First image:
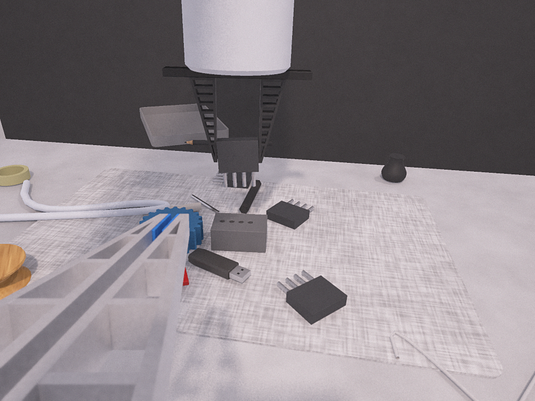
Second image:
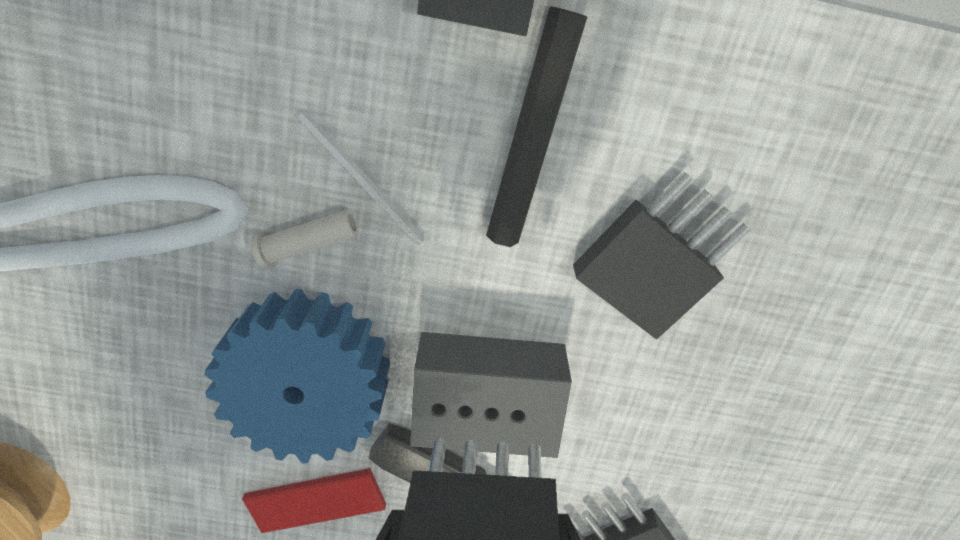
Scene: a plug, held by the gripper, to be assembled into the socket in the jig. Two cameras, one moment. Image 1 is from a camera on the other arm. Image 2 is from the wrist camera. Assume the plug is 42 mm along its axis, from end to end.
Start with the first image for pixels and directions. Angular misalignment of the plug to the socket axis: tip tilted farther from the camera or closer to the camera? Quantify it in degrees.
0 deg
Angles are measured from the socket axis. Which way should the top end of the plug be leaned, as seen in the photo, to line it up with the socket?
Right
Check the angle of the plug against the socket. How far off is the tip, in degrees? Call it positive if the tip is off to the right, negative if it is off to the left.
+3°
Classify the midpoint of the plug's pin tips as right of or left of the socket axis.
right
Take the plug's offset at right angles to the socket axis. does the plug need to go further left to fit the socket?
yes
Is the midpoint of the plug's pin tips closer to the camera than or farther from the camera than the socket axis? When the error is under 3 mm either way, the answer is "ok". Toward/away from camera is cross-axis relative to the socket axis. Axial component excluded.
farther
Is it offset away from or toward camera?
Away
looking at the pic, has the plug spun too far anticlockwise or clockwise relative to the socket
anticlockwise
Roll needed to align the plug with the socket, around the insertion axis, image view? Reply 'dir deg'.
cw 4
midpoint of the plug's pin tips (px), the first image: [239, 186]
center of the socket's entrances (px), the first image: [236, 221]
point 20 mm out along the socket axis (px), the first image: [236, 200]
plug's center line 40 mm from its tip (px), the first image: [237, 141]
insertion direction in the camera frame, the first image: [-0.03, 0.88, 0.47]
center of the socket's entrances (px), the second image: [478, 413]
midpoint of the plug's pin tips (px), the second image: [487, 445]
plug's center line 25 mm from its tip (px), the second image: [481, 523]
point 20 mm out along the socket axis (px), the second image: [476, 460]
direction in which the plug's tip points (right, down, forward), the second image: [0.06, -0.44, 0.90]
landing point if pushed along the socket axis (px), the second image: [488, 381]
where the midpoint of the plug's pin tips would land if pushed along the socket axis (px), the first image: [239, 214]
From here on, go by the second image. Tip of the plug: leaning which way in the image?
Right
